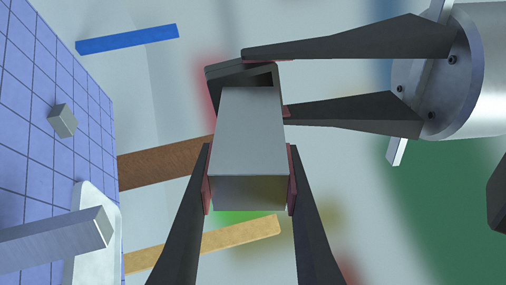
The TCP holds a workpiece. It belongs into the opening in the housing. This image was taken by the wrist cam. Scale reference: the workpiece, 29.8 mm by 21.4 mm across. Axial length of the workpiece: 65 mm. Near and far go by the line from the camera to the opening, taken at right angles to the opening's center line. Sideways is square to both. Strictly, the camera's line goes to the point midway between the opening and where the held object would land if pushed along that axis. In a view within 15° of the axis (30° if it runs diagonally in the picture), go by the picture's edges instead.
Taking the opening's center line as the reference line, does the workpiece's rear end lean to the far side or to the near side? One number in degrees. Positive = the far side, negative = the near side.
1

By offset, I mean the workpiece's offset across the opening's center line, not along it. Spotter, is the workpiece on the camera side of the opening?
No

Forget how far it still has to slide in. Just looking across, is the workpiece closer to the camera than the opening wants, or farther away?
farther away

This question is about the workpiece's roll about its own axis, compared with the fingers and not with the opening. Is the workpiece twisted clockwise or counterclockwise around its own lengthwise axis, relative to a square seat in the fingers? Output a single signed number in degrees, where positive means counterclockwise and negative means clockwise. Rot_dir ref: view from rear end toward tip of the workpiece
2

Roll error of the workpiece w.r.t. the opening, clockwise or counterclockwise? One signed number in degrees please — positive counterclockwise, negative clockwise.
-9

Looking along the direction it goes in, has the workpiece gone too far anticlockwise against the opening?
No

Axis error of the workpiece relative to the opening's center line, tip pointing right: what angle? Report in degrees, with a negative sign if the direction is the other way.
14

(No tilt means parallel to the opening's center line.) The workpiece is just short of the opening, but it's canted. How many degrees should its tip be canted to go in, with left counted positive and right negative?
+14°

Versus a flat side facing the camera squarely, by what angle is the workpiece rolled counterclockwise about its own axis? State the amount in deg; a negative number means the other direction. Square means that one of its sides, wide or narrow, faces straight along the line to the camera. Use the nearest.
2

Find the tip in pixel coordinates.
[250, 103]

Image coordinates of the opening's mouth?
[247, 97]

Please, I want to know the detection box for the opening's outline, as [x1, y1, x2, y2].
[215, 71, 276, 121]

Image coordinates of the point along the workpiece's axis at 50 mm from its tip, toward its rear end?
[249, 166]

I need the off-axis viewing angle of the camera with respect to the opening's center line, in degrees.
27 degrees

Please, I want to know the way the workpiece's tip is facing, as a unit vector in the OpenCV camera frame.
[0.00, -0.63, 0.77]

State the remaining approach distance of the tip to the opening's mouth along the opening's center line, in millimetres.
4 mm

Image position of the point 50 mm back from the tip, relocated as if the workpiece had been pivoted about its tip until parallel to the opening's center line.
[275, 154]

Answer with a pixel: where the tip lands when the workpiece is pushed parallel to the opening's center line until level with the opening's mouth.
[249, 100]
